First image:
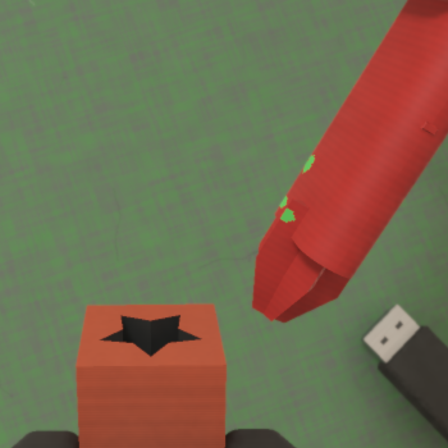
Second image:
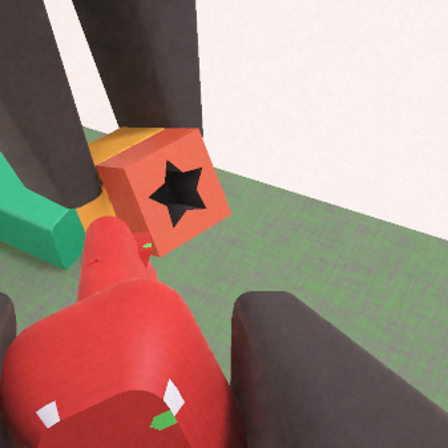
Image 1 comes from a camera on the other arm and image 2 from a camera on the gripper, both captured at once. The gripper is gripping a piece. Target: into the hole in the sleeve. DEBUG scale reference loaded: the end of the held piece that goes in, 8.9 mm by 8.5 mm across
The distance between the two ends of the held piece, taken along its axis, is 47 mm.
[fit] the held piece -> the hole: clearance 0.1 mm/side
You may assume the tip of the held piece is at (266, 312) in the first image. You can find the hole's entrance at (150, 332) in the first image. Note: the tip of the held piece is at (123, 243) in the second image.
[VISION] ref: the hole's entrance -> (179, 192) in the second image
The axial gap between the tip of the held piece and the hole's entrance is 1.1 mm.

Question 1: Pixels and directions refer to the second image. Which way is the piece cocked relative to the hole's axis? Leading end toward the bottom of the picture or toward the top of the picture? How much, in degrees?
Up, 18 degrees

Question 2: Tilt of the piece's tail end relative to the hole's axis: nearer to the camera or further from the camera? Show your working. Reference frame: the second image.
Leading end at (123, 243)
30 mm back along its center line: (123, 357)
If it were straight, that would be at (265, 284)
The difference has a component of 102.4 px nearer to the camera
At about 8.83 px/mm, that's 102.4 / 8.83 = 11.6 mm
Its tail end leans asin(11.6 / 30) = 23° that way, so its leading end points further from the camera
Final answer: Nearer

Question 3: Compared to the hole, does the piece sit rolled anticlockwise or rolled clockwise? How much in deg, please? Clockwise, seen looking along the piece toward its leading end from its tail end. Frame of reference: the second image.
Anticlockwise, 6 degrees

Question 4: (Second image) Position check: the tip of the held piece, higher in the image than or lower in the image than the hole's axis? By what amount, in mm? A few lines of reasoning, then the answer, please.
Leading end at (123, 243), hole at (179, 192)
Gap along the axis ≈ 1.1 mm
Pushed straight in, it lands at (119, 242)
Its miss has a component of 61.7 px toward the bottom of the picture
Scale that way ≈ 7.61 px/mm
Offset = 61.7 / 7.61 = 8.1 mm
Final answer: Lower, 8.1 mm

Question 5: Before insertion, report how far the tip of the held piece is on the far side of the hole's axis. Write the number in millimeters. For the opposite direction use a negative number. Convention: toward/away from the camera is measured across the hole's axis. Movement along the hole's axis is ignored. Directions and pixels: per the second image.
-7.5

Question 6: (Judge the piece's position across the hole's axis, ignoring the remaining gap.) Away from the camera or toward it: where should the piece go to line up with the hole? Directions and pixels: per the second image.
Away from it
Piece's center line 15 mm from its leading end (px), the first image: (355, 175)
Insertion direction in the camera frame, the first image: [0.01, 0.95, 0.30]
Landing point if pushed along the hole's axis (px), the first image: (266, 323)
